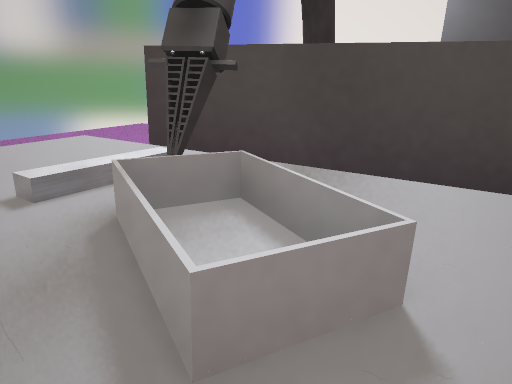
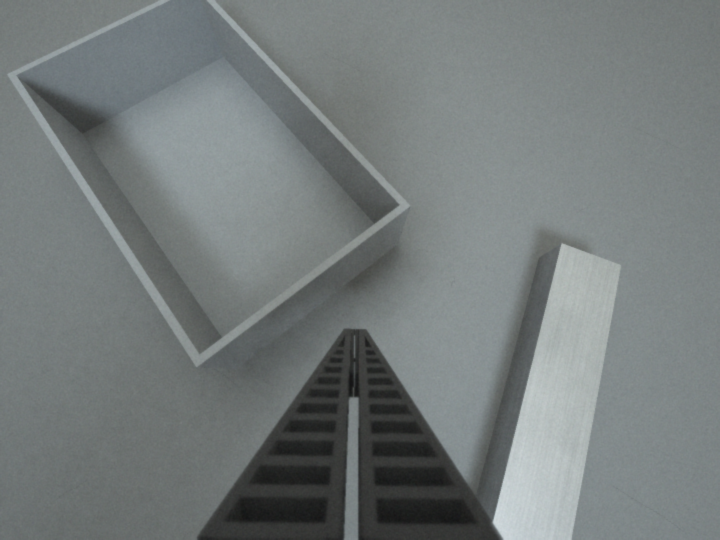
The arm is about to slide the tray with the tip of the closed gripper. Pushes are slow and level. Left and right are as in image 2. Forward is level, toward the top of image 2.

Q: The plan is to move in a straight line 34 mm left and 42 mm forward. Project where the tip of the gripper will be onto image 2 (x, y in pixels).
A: [291, 258]

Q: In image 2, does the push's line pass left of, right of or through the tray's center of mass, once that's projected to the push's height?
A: Through it

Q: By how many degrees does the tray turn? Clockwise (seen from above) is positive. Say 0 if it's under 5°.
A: 0

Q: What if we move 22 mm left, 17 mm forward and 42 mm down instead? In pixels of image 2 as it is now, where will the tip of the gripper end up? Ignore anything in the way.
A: [320, 318]

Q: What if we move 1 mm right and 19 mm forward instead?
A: [356, 301]
